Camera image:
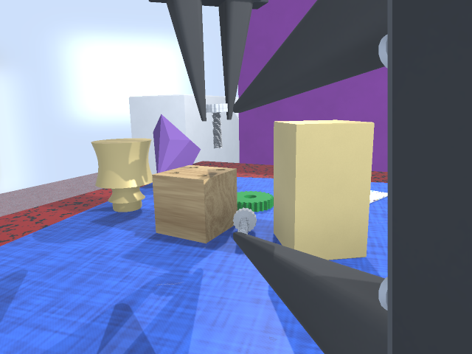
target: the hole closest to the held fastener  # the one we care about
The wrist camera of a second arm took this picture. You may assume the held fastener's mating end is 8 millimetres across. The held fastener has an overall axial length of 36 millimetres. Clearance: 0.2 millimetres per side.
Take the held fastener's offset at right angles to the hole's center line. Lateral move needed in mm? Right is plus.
1.6 mm
